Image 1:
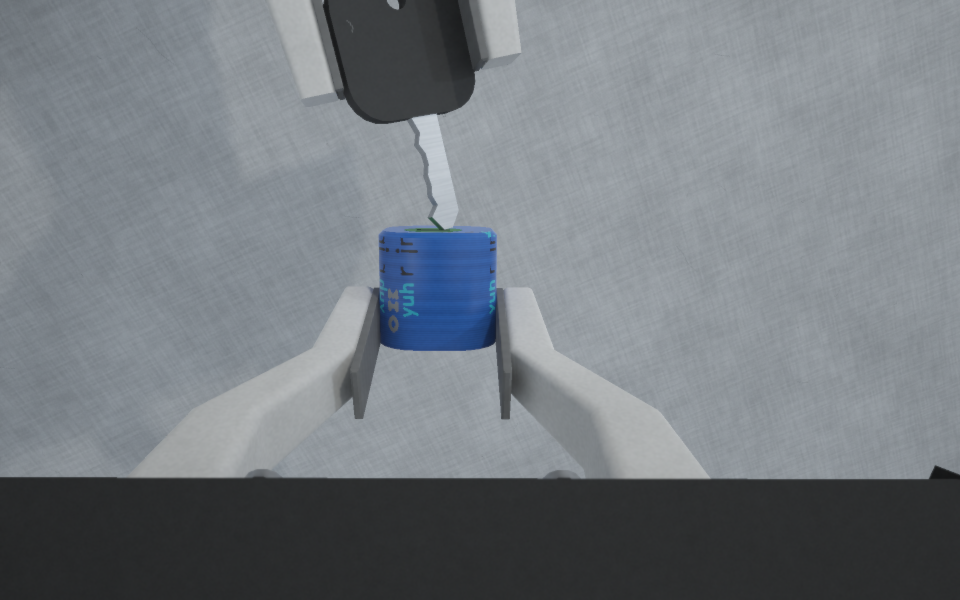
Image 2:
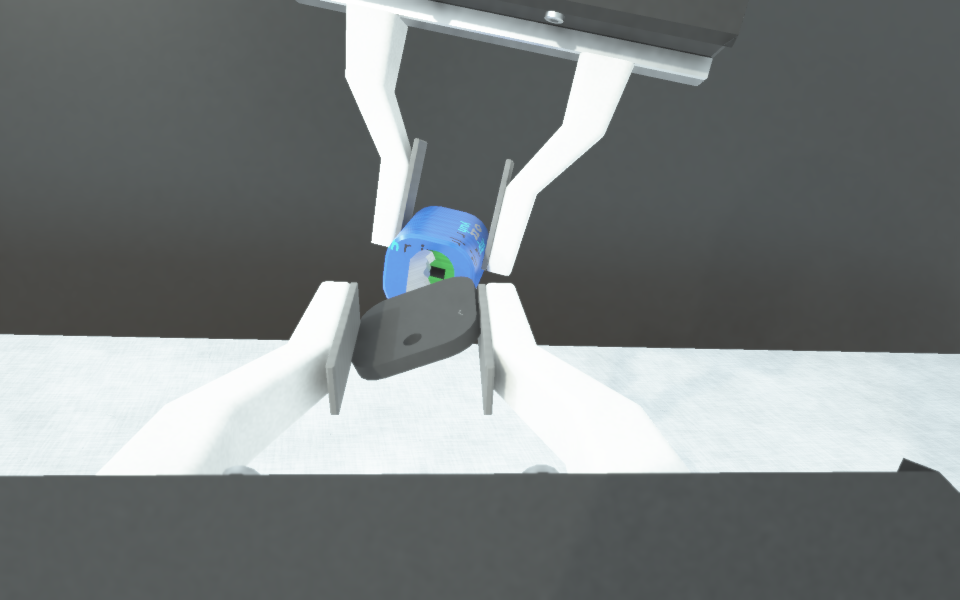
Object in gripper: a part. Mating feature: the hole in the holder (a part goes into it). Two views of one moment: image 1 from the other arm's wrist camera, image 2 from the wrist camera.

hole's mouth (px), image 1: (433, 230)
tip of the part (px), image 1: (446, 228)
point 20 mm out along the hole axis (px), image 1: (432, 132)
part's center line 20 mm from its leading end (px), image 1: (422, 129)
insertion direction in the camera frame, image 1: [-0.01, 0.99, 0.17]
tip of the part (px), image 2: (423, 254)
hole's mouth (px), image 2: (432, 271)
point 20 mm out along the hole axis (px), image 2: (411, 305)
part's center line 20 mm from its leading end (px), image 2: (420, 289)
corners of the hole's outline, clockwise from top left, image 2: (420, 262), (445, 269), (444, 279), (418, 273)
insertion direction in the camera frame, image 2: [0.20, -0.44, 0.88]
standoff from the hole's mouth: 0.7 mm
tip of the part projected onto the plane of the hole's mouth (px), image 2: (424, 253)
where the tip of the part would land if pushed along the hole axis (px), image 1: (446, 231)
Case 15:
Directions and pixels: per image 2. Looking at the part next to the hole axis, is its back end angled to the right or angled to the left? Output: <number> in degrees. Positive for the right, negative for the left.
13
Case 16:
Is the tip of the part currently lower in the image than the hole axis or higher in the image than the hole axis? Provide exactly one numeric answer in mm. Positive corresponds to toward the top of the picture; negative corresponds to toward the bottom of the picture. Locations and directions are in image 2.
5.0
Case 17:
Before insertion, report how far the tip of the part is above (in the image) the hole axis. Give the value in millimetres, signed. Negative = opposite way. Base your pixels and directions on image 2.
5.0
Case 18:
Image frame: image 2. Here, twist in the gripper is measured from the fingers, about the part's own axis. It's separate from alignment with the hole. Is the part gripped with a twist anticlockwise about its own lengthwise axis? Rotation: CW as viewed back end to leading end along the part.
yes
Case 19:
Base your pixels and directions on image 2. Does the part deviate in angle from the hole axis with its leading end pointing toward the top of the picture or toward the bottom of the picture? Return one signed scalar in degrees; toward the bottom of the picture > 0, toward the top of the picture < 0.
-1
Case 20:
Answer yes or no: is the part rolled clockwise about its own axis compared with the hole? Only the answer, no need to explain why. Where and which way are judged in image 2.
no
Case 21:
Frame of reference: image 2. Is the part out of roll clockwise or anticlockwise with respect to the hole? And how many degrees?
30° anticlockwise
